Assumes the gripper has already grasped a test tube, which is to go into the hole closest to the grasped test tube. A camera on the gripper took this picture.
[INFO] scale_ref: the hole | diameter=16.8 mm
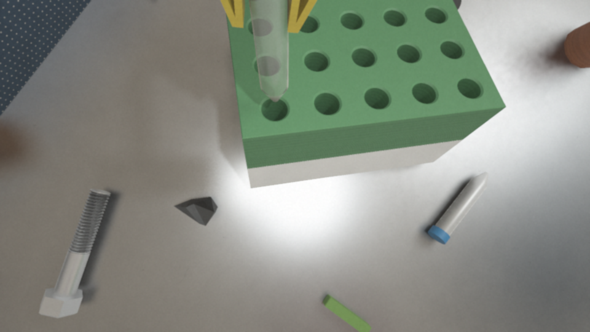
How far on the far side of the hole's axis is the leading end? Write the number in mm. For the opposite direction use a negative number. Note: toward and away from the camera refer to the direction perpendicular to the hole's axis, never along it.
0.3

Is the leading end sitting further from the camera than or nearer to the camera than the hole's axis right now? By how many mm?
0.3 mm further

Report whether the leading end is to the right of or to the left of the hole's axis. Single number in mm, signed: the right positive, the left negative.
0.2
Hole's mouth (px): (274, 108)
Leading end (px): (275, 99)
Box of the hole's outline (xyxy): [261, 97, 287, 120]
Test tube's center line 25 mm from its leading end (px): (273, 71)
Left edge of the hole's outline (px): (261, 107)
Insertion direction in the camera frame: [-0.09, 0.38, 0.92]
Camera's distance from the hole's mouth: 19.3 cm
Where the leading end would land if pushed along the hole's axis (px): (274, 108)
